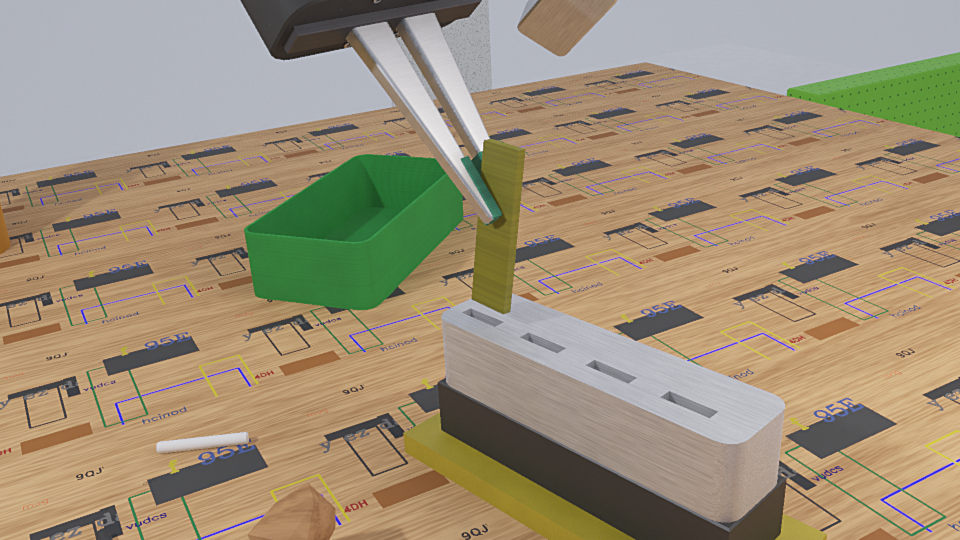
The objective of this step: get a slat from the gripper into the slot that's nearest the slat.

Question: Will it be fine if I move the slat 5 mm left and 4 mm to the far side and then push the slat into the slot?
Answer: No. Tilt the slat's tail end 7° left and 3° to the near side, pivoting on its bottom. Then make that move, and guide it straight in.

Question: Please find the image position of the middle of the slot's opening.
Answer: (482, 317)

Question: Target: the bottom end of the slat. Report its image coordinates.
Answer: (490, 306)

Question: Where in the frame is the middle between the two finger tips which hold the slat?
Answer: (503, 216)

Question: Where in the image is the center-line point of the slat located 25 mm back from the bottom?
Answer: (494, 263)

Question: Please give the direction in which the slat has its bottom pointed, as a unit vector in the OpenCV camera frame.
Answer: [-0.07, 0.93, 0.36]

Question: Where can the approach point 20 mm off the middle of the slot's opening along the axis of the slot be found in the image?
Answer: (480, 284)

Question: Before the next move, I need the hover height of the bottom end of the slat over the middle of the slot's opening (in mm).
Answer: 9

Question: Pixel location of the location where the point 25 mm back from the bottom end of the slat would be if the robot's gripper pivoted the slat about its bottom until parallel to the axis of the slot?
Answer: (488, 264)

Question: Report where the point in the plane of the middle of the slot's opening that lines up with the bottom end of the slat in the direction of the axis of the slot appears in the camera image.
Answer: (491, 320)
